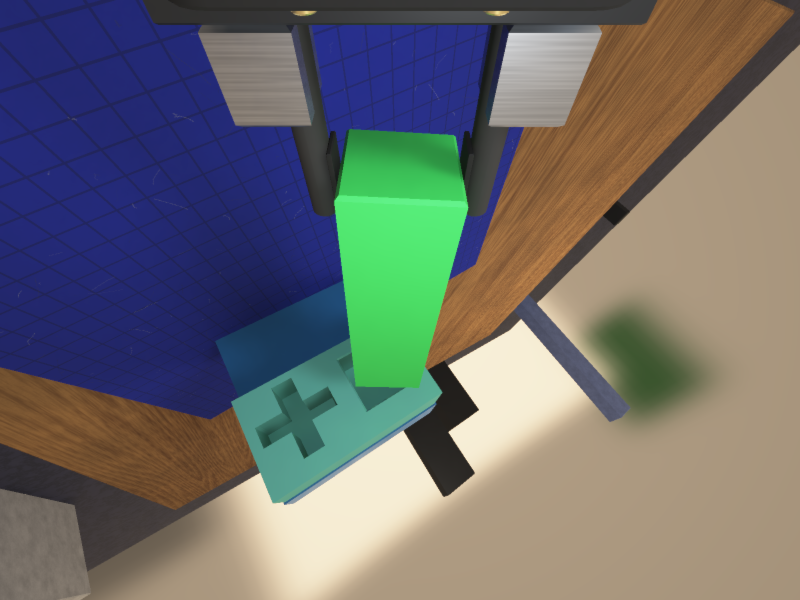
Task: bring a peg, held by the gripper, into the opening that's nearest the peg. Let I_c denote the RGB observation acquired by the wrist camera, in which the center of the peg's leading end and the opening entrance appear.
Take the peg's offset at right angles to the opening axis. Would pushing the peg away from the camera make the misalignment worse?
Yes

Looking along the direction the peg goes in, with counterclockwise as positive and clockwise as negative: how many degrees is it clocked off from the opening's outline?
-33.0°

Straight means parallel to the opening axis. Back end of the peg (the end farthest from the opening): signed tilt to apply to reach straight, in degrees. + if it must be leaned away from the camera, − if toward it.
-6.7°

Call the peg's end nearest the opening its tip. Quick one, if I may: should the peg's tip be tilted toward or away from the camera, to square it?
Away

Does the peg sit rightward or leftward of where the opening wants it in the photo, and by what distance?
Rightward, 6.2 mm

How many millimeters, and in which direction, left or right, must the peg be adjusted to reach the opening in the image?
6.2 mm, left

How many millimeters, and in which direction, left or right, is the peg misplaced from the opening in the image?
6.2 mm, right
